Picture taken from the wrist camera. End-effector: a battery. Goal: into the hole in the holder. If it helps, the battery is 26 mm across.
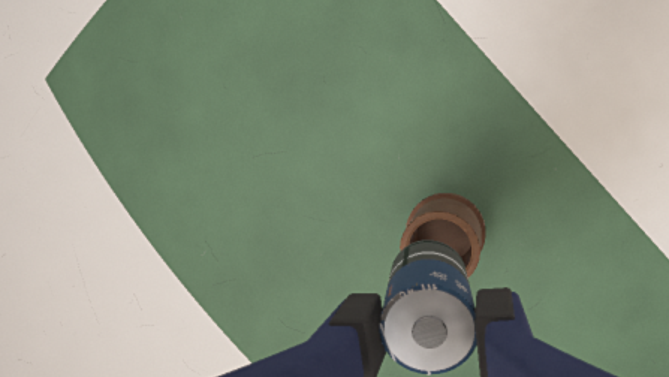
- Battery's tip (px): (428, 276)
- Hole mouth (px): (439, 250)
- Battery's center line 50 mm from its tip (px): (429, 331)
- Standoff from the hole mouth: 42 mm
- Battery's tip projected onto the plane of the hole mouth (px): (439, 245)
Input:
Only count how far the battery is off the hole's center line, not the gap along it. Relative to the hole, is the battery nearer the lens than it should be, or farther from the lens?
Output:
Nearer
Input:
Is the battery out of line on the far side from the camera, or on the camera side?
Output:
On the camera side, 2 mm.
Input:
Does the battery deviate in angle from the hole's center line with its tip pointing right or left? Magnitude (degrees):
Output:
Left, 5.6°
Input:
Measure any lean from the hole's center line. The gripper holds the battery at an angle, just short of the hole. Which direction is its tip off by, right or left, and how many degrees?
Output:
Left, 5.6 degrees
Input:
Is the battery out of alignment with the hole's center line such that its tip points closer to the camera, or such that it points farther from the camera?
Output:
Farther
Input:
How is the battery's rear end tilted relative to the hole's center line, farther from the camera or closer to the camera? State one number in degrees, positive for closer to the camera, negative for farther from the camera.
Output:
2.5
